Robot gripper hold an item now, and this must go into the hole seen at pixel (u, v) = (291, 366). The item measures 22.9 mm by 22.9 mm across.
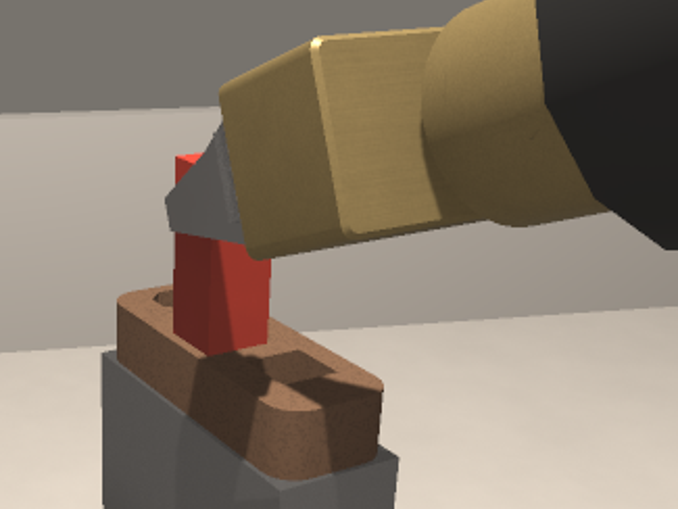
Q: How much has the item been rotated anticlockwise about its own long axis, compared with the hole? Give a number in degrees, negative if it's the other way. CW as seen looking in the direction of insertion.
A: 0

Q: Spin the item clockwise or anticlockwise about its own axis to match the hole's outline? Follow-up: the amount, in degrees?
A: 0°

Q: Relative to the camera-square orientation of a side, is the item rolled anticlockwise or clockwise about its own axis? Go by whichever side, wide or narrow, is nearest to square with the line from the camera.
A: anticlockwise

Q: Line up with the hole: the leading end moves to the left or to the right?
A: right

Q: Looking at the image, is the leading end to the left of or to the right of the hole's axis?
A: left

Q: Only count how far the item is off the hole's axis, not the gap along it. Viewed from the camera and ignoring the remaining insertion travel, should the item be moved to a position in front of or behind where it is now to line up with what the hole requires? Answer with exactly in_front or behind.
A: behind
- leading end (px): (219, 338)
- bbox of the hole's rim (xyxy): [245, 349, 337, 385]
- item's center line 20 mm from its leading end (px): (221, 281)
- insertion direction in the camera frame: [0.00, 0.92, 0.39]
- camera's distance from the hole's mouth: 41.5 cm
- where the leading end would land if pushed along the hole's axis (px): (217, 397)
